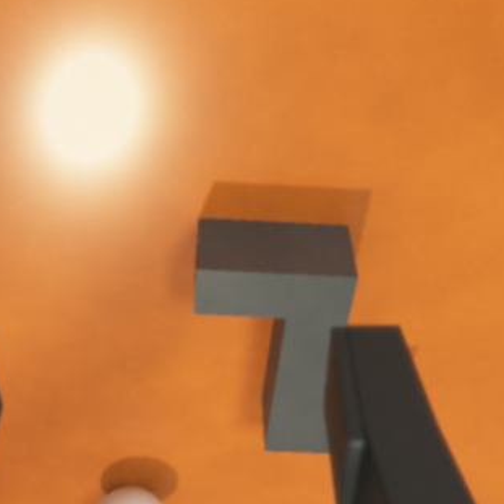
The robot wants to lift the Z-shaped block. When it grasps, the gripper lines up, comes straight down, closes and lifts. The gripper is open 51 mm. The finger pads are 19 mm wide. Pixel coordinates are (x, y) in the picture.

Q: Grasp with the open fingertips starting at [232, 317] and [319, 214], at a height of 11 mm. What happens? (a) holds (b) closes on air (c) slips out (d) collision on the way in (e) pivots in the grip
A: a
